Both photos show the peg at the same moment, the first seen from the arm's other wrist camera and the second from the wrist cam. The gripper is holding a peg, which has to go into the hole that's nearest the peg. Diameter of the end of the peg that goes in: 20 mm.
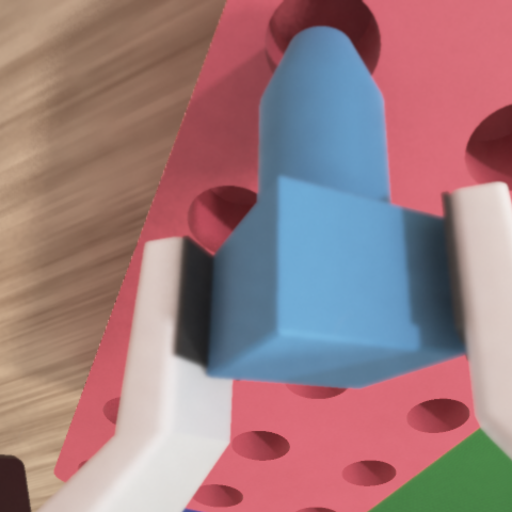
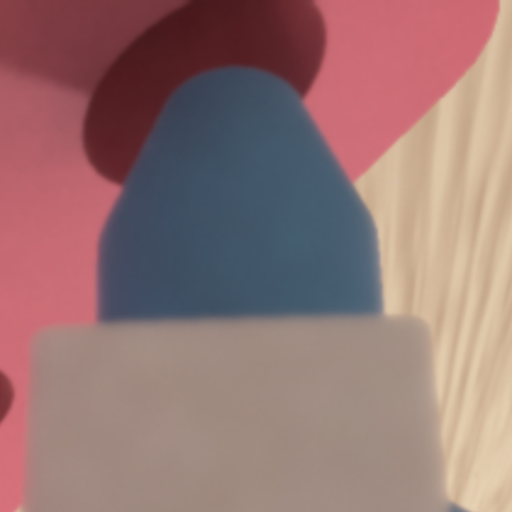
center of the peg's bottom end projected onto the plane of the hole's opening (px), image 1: (320, 44)
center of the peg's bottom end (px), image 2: (234, 124)
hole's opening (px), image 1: (322, 48)
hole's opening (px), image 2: (205, 94)
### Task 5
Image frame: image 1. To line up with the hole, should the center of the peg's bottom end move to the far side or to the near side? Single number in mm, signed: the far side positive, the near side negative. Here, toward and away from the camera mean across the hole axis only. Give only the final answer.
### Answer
0.7
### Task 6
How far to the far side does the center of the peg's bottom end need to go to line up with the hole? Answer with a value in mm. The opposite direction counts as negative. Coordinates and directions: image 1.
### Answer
0.7
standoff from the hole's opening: 3.3 mm
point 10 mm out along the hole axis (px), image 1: (323, 72)
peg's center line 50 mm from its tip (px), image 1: (327, 337)
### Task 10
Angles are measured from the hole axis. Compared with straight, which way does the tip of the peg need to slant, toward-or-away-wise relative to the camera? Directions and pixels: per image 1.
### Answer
Away from the camera
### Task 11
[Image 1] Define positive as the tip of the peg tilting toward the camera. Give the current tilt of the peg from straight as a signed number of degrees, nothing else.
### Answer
25
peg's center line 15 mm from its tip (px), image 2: (239, 292)
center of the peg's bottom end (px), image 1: (320, 51)
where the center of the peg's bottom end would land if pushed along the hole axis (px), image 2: (215, 89)
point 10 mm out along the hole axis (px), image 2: (263, 201)
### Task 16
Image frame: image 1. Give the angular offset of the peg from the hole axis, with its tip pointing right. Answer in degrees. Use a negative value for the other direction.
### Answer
-1
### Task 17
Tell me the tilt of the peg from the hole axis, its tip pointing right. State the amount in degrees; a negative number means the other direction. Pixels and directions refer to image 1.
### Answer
-1
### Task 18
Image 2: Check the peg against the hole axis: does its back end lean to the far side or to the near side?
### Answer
near side
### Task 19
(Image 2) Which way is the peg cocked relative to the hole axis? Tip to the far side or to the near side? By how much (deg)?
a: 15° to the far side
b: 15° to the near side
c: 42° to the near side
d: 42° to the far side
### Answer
a
